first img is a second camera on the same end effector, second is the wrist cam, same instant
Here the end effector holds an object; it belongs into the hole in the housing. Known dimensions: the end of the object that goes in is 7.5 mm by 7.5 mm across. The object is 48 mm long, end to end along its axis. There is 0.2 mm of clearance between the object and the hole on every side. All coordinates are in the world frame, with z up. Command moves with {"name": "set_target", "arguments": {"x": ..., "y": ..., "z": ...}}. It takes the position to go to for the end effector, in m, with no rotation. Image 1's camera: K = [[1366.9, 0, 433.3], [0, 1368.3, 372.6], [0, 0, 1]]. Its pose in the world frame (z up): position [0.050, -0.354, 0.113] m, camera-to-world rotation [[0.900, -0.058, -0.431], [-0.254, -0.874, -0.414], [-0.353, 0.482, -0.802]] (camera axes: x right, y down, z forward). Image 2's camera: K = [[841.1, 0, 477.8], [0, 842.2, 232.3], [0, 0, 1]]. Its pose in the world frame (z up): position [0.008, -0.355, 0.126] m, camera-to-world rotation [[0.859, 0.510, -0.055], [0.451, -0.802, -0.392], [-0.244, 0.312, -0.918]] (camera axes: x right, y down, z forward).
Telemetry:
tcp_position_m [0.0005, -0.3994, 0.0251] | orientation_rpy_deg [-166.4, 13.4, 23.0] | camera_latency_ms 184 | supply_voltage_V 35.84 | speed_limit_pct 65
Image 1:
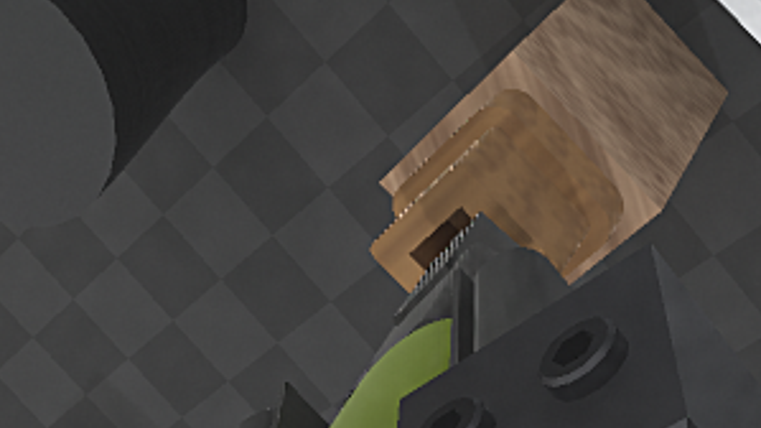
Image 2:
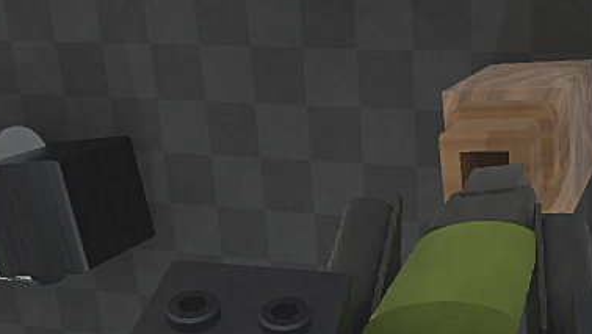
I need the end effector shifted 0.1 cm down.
{"name": "set_target", "arguments": {"x": 0.0005, "y": -0.3994, "z": 0.0241}}
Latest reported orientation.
[-166.4, 13.4, 23.0]
